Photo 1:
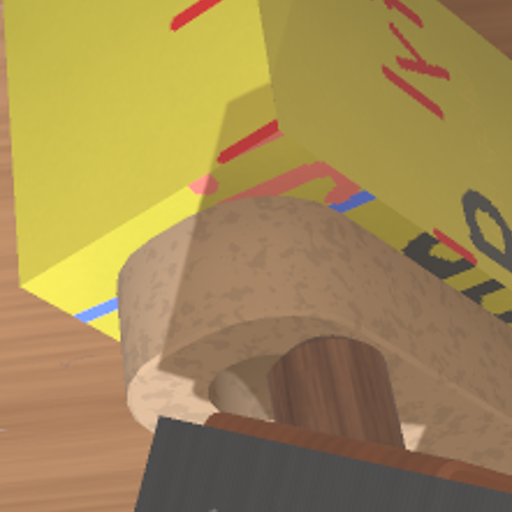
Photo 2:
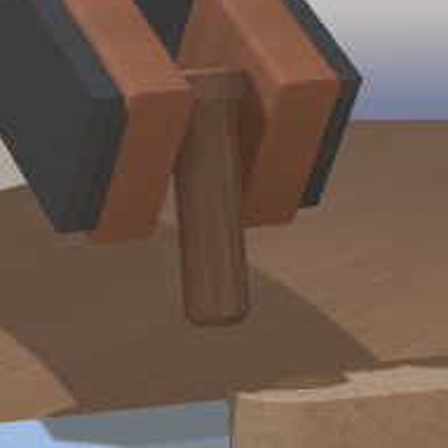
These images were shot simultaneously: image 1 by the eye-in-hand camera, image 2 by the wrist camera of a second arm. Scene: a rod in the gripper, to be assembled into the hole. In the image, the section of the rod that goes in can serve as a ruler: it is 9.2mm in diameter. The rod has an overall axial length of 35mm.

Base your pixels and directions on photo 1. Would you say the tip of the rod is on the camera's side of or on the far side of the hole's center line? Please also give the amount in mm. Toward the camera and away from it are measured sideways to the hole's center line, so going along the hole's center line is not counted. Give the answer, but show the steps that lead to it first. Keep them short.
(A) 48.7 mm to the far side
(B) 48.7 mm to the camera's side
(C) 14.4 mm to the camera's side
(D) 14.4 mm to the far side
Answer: Photo 1: tip at (323, 359), hole at (269, 388)
Photo 2: tip at (218, 324), hole at (308, 381)
Let g be the gap along the axis, d the offset away from photo 1's camera, and s the offset to the right in photo 1
s ≈ 4.7 mm
In photo 1 it looks -1.7 mm out along the axis: 0.85 g + 0.53 d - 0.01 s = -1.7
In photo 2 it looks -12.2 mm across the axis (right is positive): 0.95 d + 0.31 s = -12.2
Solving: g = 7.0 mm, d = -14.4 mm
So: C
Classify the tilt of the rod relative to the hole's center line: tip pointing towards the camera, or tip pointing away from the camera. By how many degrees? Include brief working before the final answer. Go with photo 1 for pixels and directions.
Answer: Tip at (323, 359)
10 mm back along its center line: (345, 467)
If it were straight, that would be at (342, 470)
The difference has a component of 2.8 px towards the camera
At about 6.58 px/mm, that's 2.8 / 6.58 = 0.4 mm
Its tail end leans asin(0.4 / 10) = 2° that way, so its tip points away from the camera
So: 2 degrees away
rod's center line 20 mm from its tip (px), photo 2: (207, 180)
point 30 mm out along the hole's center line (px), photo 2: (300, 161)
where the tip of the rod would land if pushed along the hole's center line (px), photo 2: (220, 373)
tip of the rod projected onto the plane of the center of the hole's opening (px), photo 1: (311, 286)
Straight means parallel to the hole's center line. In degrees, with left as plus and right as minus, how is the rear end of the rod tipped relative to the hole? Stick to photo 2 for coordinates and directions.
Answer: +2°
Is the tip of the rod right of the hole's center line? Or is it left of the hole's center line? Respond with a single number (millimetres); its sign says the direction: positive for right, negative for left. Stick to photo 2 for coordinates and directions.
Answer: -12.1
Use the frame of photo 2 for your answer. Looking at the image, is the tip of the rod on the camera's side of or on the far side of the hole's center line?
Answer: far side
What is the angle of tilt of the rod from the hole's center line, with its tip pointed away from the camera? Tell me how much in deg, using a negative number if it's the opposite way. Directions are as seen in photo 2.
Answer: -2
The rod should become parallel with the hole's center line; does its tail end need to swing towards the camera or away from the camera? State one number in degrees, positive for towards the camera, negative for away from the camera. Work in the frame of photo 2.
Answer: 2
